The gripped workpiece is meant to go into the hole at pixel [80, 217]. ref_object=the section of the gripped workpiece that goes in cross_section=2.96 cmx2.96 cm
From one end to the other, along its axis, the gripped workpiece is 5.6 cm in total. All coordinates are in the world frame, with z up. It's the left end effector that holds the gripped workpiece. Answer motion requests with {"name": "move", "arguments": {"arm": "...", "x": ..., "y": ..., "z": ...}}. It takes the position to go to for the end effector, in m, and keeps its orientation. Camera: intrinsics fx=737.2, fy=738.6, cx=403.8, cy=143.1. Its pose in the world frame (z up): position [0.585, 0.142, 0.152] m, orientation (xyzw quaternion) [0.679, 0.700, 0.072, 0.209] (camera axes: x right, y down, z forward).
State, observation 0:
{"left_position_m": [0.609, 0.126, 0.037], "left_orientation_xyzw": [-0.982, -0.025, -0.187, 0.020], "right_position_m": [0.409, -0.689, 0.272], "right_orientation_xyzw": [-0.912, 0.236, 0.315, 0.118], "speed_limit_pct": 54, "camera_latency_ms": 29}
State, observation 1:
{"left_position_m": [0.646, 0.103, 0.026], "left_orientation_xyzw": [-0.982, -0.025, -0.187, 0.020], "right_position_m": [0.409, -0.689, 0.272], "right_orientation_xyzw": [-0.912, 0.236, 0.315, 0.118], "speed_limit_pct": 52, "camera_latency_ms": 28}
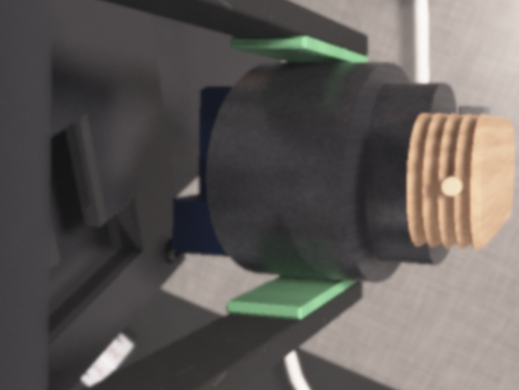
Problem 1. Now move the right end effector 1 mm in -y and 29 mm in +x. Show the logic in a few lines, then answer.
Now at [0.409, -0.689, 0.272]
Move by [0.029, -0.001, 0.000]
x: 0.409 + 0.029 = 0.438
y: -0.689 - 0.001 = -0.690
z: 0.272 + 0.000 = 0.272
Answer: {"name": "move", "arguments": {"arm": "right", "x": 0.438, "y": -0.690, "z": 0.272}}

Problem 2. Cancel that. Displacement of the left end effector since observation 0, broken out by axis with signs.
[0.037, -0.023, -0.011]

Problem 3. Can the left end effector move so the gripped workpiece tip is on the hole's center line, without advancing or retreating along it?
{"name": "move", "arguments": {"arm": "left", "x": 0.646, "y": 0.103, "z": 0.050}}
